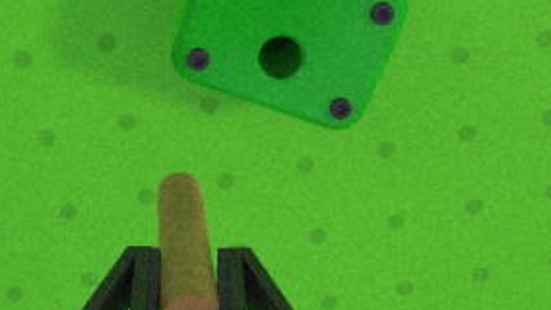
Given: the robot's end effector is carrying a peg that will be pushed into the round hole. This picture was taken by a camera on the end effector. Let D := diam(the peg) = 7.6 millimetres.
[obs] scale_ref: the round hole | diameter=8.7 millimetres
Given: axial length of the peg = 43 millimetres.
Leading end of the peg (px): (179, 193)

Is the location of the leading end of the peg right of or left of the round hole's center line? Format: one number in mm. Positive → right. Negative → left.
-21

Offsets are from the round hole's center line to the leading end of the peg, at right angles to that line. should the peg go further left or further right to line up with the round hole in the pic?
further right
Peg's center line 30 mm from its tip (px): (186, 273)

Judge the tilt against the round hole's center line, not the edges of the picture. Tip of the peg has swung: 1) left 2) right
1
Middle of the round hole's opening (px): (280, 58)
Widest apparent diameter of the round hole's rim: 45 px
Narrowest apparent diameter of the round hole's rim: 43 px
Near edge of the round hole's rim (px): (278, 37)
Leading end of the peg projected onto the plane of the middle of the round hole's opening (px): (181, 127)

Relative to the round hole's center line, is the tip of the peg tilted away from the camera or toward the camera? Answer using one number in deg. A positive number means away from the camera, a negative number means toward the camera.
2
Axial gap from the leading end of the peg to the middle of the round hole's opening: 32 mm

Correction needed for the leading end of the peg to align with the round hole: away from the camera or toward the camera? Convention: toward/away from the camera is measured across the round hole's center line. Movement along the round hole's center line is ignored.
Toward

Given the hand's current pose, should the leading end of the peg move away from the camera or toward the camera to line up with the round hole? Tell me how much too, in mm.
Toward, 12 mm
